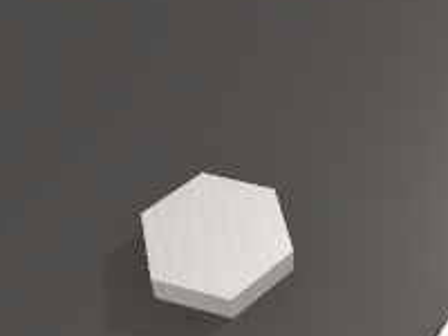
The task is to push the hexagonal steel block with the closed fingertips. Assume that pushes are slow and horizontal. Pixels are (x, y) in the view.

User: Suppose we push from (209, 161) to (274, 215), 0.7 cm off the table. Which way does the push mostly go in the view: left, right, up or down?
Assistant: right

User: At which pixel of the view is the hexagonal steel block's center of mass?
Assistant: (216, 241)

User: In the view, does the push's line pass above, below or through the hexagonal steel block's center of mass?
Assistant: Above it

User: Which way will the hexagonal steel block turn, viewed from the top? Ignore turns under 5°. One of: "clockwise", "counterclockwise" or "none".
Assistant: clockwise
